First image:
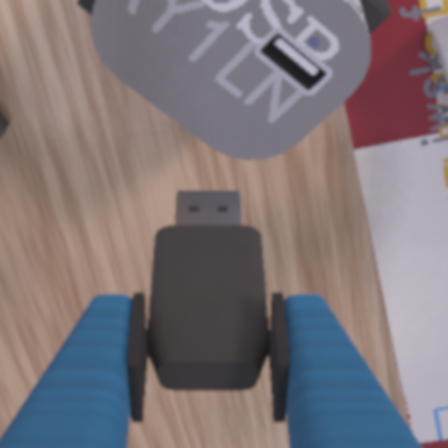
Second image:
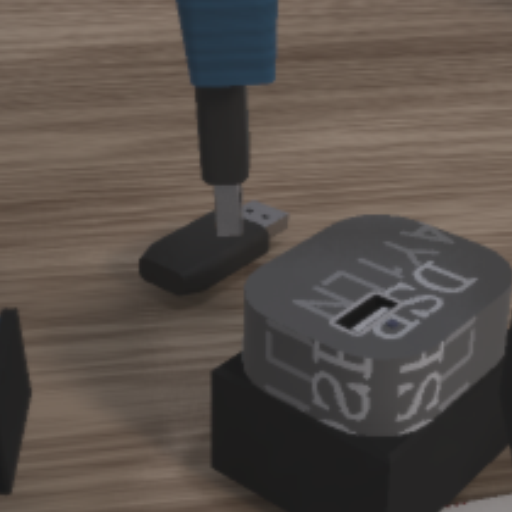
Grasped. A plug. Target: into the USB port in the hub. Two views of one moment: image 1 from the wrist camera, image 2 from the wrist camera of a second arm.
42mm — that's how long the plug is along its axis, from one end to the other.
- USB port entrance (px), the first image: [293, 62]
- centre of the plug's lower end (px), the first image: [208, 199]
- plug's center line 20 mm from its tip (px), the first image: [208, 272]
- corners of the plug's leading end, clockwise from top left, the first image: [176, 189], [240, 189], [239, 208], [176, 208]
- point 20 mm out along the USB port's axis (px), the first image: [297, 115]
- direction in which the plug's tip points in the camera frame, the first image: [0.00, -0.59, 0.81]
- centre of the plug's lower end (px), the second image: [230, 219]
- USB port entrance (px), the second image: [366, 313]
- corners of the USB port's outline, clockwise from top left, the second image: [333, 322], [375, 293], [399, 303], [357, 333]
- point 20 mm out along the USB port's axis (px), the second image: [373, 210]
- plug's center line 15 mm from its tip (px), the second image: [225, 146]
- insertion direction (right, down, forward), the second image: [-0.02, 0.92, 0.40]
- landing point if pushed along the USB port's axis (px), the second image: [229, 267]
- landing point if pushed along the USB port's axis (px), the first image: [210, 170]
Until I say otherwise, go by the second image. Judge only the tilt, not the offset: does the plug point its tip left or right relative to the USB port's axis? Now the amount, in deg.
right, 3.4°
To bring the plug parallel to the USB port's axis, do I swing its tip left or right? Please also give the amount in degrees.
left, 3.4°
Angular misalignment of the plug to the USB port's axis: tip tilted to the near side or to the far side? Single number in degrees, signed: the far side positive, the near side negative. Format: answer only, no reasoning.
3.0
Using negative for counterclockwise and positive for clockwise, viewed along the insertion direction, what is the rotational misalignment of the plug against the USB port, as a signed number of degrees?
-40.0°
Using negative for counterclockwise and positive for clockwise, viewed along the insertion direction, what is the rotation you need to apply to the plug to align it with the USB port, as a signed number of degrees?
+40.0°
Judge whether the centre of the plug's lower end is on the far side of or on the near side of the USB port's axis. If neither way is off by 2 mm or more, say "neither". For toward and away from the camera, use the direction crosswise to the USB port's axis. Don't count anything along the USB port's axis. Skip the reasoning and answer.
far side
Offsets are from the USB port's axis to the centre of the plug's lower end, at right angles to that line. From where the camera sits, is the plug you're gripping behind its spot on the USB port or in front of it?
Behind
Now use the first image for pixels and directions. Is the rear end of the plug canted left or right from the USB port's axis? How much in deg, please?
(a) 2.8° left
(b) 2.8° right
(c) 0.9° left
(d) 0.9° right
b
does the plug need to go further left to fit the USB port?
no
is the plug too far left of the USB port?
yes
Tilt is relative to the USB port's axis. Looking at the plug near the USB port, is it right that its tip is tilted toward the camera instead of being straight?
Yes
